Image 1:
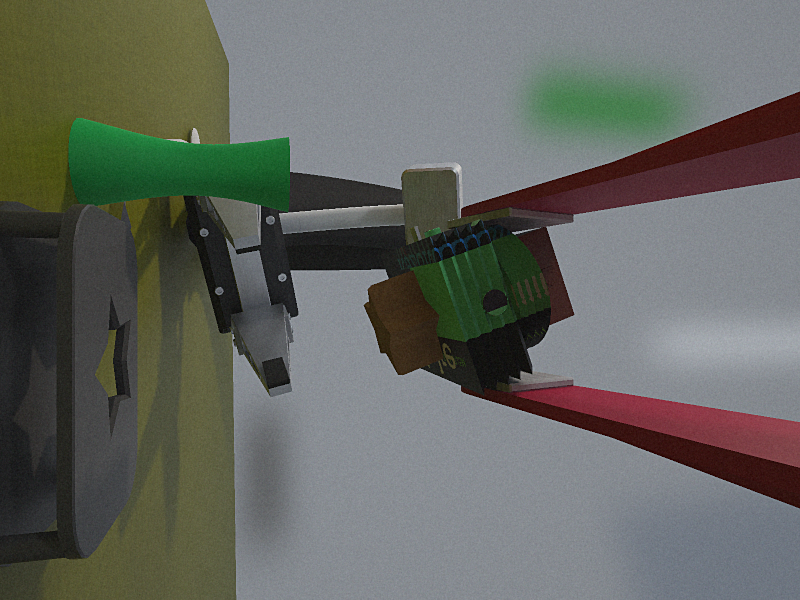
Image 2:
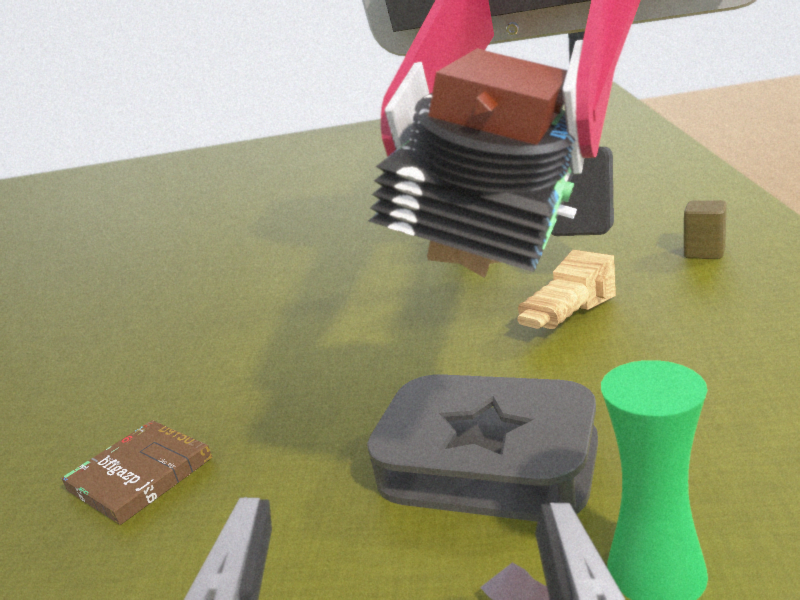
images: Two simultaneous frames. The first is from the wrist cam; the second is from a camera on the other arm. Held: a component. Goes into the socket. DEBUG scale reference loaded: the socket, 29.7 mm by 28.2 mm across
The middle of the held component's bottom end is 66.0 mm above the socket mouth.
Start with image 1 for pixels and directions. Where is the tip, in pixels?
[379, 331]
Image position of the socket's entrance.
[116, 364]
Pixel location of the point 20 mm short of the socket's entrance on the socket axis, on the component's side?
[205, 362]
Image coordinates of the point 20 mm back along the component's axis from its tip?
[441, 307]
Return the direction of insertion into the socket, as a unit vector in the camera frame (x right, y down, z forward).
[-0.97, 0.00, -0.25]
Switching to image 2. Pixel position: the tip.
[466, 253]
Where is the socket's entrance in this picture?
[481, 425]
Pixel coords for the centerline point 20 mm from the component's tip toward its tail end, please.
[482, 186]
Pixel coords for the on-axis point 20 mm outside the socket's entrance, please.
[473, 374]
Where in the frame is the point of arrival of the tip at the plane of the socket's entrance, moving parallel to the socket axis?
[493, 445]
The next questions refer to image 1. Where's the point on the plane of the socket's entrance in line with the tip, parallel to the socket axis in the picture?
[126, 335]
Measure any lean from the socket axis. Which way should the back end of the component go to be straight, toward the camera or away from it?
Away from the camera, by 1.7°.
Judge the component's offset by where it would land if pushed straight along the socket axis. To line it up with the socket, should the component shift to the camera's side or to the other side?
the camera's side
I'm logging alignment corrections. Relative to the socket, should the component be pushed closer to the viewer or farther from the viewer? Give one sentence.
It should be pushed closer to the viewer.
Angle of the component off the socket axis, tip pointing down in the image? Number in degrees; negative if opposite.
19.8
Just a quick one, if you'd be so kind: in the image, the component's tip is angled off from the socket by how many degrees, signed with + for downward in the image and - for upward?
+19.8°
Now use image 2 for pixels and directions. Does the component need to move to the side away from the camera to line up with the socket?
Yes
